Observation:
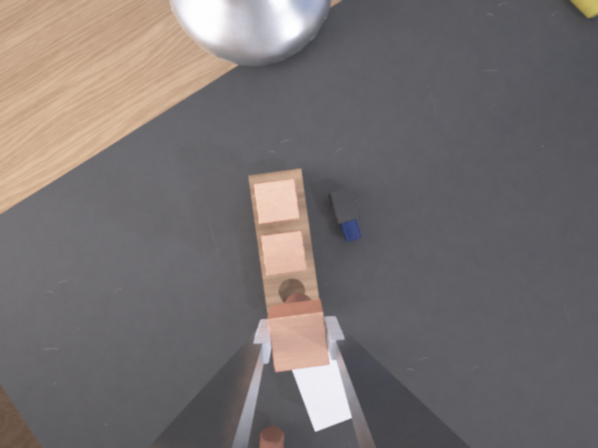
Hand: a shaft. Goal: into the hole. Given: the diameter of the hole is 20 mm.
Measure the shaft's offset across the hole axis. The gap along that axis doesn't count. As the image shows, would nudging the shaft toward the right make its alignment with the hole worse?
Yes

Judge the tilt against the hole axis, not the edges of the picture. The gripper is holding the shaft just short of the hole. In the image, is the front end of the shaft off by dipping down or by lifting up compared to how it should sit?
up

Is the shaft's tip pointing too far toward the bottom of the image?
No
